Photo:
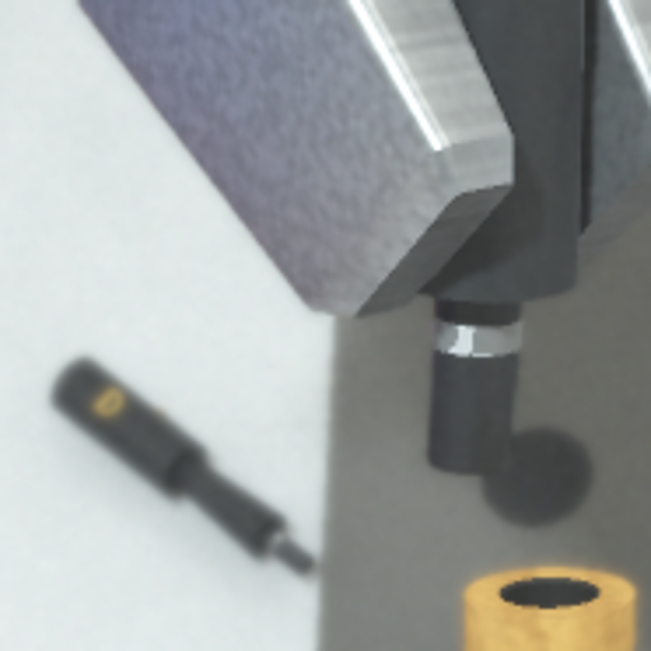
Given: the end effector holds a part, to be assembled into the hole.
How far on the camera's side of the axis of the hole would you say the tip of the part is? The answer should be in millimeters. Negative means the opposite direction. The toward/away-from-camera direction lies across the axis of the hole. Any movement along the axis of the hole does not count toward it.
-6
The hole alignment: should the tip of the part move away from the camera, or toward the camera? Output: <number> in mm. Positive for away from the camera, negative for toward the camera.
-6
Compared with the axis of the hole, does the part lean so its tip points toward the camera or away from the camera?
Away
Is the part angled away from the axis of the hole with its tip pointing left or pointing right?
Left
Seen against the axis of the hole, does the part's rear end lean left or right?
Right
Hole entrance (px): (549, 592)
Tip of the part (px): (468, 462)
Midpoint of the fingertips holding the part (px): (530, 232)
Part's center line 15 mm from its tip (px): (486, 189)
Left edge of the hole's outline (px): (502, 593)
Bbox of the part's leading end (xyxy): [425, 448, 510, 477]
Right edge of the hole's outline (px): (596, 591)
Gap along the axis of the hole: 6 mm
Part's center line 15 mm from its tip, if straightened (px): (466, 185)
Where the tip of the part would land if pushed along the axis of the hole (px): (469, 563)
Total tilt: 6°
